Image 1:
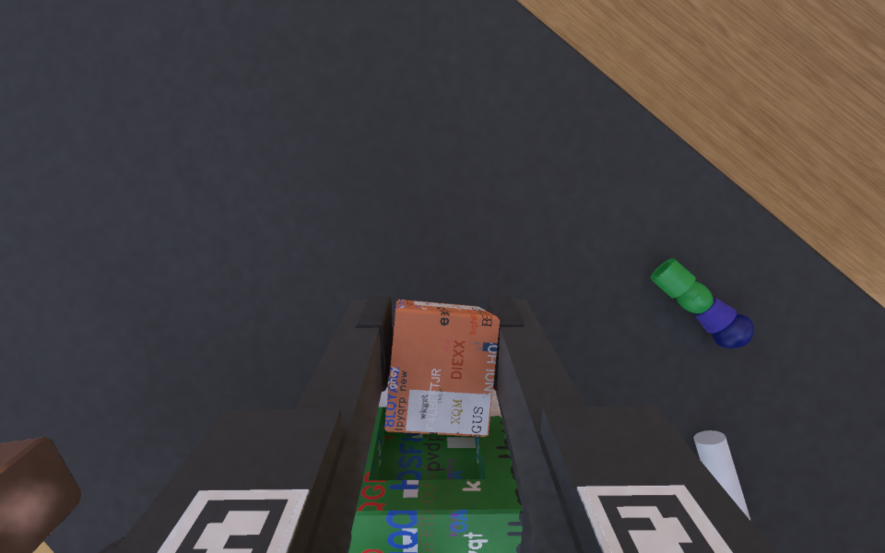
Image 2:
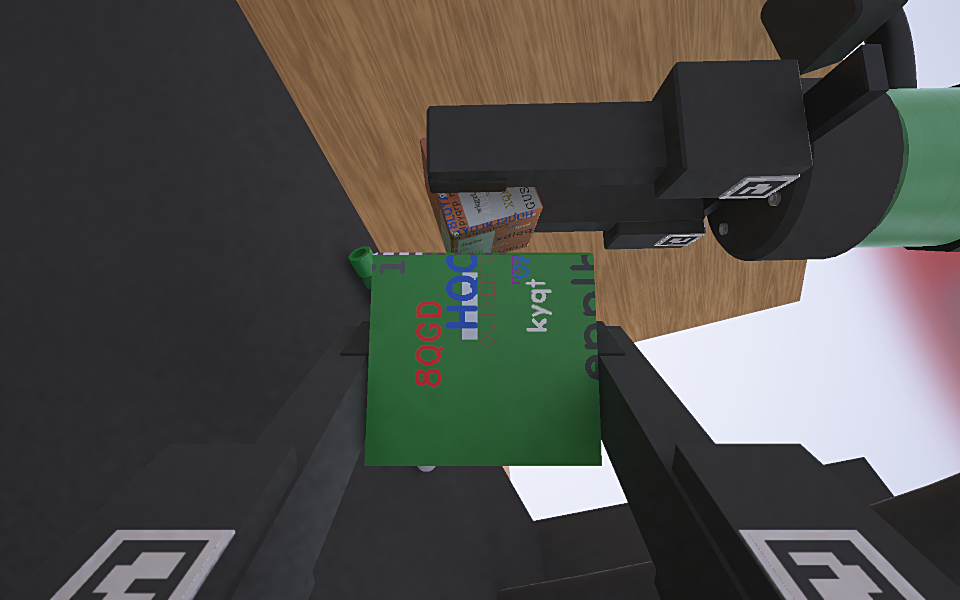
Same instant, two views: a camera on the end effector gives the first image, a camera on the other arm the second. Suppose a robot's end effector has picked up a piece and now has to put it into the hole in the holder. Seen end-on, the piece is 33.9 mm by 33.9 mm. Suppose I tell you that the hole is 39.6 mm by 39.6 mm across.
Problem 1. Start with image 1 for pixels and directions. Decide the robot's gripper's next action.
Swing the piece's back end 6° left and 18° towards the camera, pivoting on its leading end. Turn it 4° clockwise, as seen from its back end. Shift the piece 3.2 mm away from the camera. Then slide it straight in.
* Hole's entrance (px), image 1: [428, 439]
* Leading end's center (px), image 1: [432, 416]
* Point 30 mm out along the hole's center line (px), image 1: [427, 370]
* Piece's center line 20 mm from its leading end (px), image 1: [437, 362]
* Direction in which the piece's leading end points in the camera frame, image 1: [-0.10, 1.00, 0.02]
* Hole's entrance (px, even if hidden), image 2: [486, 273]
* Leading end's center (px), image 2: [494, 241]
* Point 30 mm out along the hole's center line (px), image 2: [485, 196]
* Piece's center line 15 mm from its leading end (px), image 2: [482, 207]
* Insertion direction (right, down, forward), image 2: [0.00, 0.99, -0.16]
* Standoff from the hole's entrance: 12.8 mm
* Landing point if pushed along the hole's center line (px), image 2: [494, 274]
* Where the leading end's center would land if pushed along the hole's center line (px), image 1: [432, 444]

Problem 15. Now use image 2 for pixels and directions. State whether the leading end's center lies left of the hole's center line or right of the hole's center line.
Right

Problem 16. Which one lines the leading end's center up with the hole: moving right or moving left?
Left
